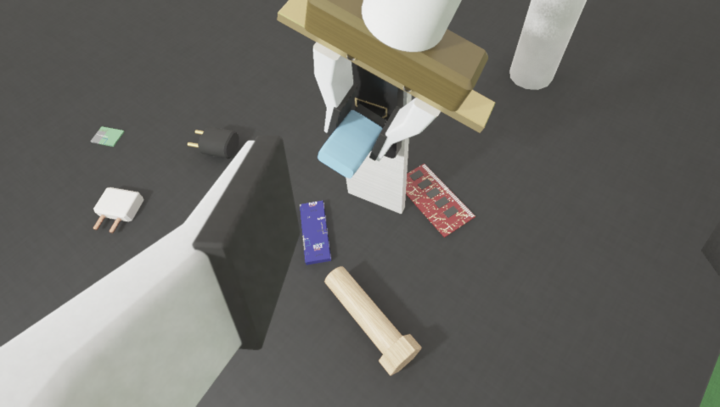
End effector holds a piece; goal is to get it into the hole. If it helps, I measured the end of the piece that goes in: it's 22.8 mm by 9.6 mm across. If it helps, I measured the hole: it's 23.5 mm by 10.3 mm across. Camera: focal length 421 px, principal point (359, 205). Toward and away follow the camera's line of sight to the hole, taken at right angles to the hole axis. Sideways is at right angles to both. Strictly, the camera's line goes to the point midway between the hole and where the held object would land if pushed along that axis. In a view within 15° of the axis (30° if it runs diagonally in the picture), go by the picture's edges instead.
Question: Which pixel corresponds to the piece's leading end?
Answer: (371, 116)
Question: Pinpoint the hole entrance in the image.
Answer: (371, 109)
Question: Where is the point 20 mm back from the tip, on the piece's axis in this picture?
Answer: (357, 134)
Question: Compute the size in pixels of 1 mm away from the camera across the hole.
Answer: 0.9
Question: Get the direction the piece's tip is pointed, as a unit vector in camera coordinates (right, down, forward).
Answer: [0.49, -0.74, 0.46]
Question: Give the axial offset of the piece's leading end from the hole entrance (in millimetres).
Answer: 9
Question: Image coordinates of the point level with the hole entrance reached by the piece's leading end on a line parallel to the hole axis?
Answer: (376, 107)
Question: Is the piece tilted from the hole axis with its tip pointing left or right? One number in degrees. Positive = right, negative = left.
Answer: 3
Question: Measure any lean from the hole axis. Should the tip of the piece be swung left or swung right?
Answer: It should be swung left.
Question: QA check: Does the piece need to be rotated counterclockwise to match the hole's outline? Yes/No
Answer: Yes
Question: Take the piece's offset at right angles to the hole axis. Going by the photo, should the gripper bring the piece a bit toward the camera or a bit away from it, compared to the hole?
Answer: A bit away from the camera, 5 mm.
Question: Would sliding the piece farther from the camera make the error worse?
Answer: No
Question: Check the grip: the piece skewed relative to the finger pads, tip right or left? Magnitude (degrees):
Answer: 3° right
